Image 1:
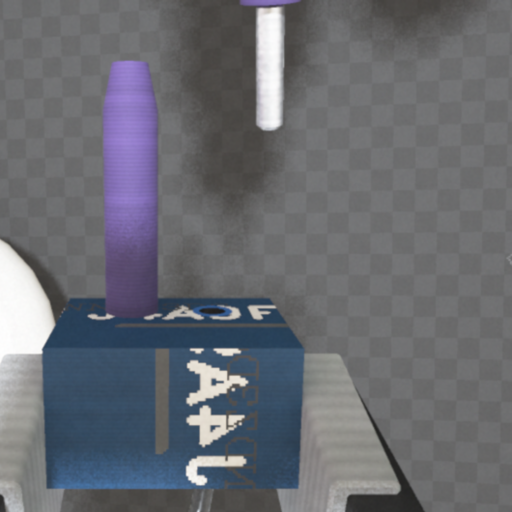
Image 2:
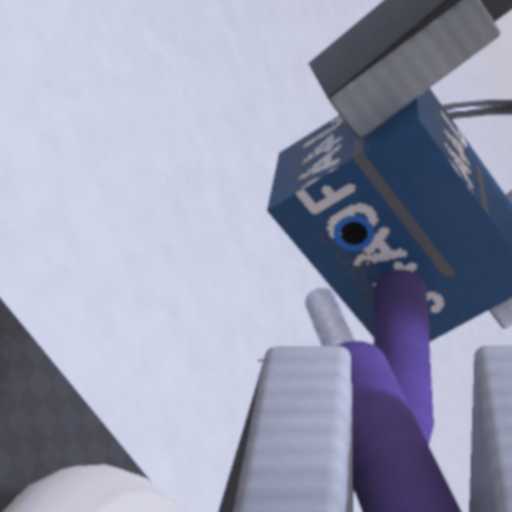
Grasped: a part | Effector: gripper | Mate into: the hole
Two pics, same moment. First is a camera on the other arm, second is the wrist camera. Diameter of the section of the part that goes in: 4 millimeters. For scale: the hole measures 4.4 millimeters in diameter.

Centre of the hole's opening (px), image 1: (212, 311)
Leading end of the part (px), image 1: (269, 127)
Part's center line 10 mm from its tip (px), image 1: (269, 60)
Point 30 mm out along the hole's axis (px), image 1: (215, 123)
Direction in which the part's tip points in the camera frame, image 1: [0.07, 0.89, 0.44]
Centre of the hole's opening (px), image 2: (354, 233)
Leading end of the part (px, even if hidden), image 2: (319, 299)
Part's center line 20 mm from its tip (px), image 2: (355, 382)
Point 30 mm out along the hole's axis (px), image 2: (347, 349)
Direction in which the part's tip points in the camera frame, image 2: [-0.27, -0.37, 0.89]
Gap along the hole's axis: 29.4 mm
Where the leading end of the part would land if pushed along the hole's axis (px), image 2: (330, 190)
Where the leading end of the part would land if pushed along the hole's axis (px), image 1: (263, 313)

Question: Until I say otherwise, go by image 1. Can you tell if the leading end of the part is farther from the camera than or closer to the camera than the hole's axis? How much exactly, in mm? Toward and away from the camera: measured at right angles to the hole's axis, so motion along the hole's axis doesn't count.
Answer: 0.3 mm closer

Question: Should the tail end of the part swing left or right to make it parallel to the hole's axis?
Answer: Right

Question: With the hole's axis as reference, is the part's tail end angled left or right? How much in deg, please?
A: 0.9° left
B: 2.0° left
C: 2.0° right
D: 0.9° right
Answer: B

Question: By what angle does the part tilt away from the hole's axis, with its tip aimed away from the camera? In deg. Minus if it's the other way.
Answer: 16.0

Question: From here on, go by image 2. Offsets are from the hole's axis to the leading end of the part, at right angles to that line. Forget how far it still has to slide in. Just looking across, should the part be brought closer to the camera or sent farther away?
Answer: farther away

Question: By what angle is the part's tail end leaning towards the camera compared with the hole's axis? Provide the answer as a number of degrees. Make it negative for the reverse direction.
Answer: 6.9

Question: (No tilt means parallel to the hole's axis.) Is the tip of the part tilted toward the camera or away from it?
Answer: away
